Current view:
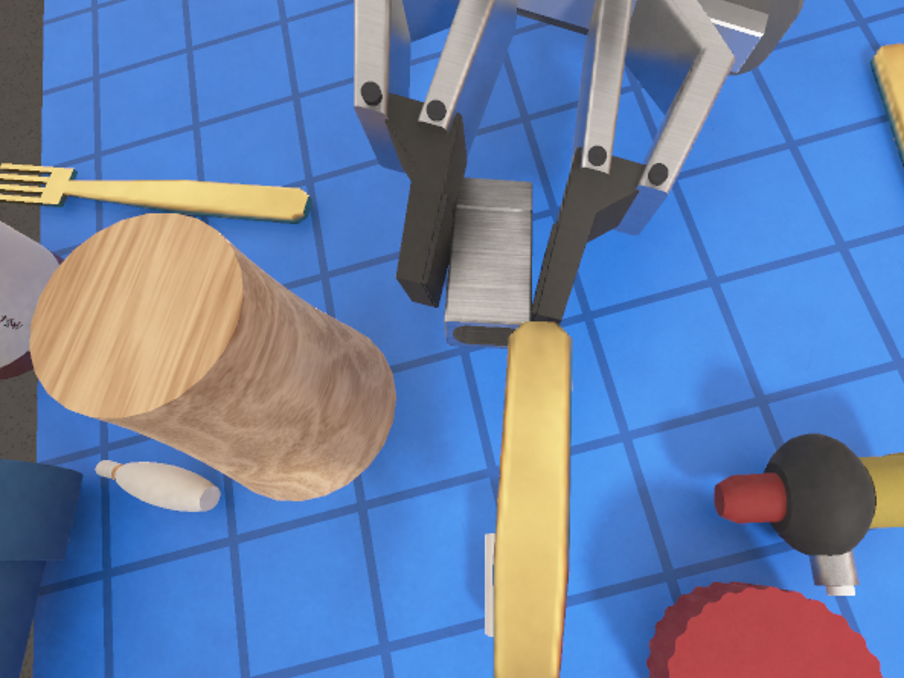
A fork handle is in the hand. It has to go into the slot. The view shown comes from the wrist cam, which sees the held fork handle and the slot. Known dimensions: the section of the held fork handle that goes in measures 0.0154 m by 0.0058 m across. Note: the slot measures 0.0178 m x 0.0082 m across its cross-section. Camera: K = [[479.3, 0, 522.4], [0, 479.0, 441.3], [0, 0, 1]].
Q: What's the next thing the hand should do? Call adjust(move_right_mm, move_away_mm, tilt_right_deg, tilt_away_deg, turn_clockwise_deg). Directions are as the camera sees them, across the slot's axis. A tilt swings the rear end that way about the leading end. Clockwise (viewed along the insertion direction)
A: adjust(-13.1, 5.6, 2, -1, 4)
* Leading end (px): (541, 325)
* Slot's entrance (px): (488, 336)
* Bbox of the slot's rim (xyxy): [452, 325, 522, 346]
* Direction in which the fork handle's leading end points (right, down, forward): [0.05, -0.93, 0.35]
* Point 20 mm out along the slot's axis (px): (484, 407)
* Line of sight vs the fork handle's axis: 56°
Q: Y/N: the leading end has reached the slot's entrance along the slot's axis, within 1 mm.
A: Yes
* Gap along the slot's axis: 0.3 mm
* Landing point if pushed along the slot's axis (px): (541, 324)
